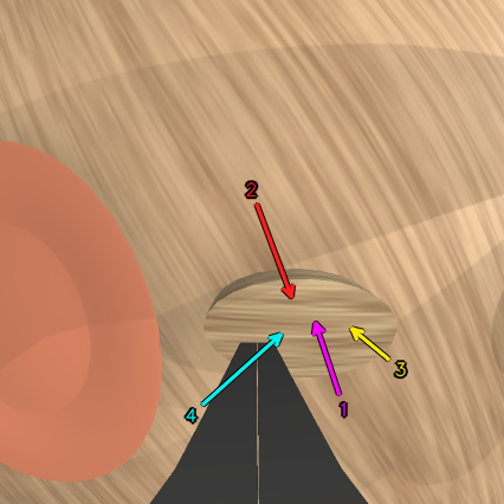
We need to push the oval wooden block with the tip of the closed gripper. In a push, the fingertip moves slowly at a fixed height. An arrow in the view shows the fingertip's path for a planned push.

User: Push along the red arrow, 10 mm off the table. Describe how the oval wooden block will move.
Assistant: It slides along with almost no turn.
